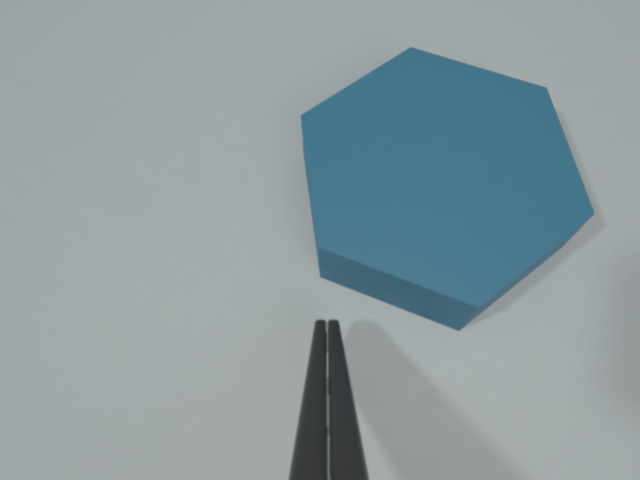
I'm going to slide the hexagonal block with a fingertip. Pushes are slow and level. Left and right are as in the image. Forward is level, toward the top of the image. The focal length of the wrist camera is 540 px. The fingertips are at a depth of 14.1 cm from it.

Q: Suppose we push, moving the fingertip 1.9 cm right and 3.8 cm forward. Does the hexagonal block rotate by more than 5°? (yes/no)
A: yes

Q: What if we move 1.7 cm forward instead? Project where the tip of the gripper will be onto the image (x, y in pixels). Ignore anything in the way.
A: (326, 279)

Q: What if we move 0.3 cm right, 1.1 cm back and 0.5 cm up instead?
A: (338, 378)
